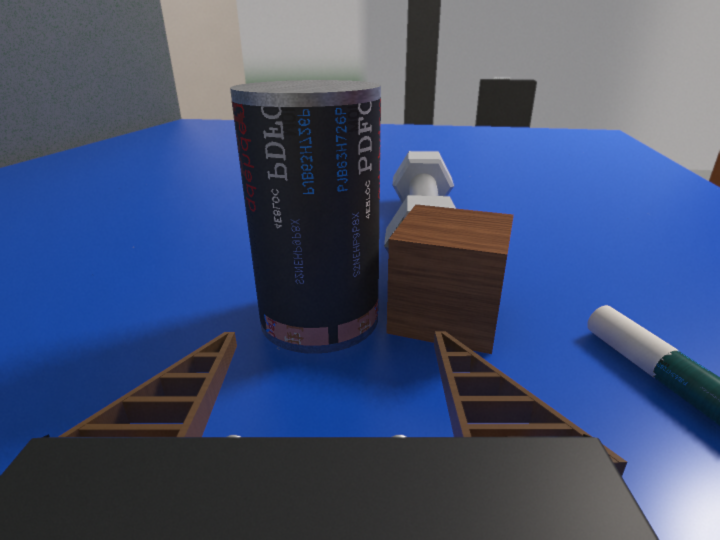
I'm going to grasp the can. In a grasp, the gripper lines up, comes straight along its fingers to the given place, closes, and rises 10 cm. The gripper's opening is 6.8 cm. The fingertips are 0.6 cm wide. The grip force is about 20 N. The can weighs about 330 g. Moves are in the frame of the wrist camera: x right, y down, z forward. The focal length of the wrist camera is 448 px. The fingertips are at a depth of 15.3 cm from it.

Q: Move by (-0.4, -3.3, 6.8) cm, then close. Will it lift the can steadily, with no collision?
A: No.

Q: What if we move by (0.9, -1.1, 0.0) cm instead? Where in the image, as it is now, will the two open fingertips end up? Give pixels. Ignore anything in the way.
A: (262, 307) and (460, 306)

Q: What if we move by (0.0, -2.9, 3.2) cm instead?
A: (257, 256) and (421, 255)

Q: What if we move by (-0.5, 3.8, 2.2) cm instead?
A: (238, 428) and (412, 428)

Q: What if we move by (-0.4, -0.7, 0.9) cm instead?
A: (233, 316) and (420, 315)

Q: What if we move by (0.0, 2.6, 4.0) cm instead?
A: (261, 385) and (419, 384)

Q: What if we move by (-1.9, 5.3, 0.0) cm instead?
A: (179, 492) and (377, 492)

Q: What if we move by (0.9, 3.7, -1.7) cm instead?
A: (251, 468) and (475, 468)
